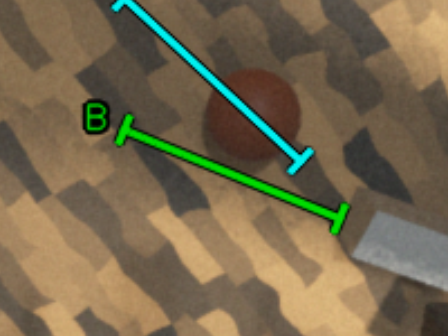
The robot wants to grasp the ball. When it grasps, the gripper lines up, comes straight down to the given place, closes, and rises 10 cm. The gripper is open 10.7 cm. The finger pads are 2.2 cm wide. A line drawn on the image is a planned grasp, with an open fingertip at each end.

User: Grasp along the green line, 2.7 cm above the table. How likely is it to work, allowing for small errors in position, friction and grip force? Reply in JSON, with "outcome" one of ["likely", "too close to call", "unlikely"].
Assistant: {"outcome": "unlikely"}
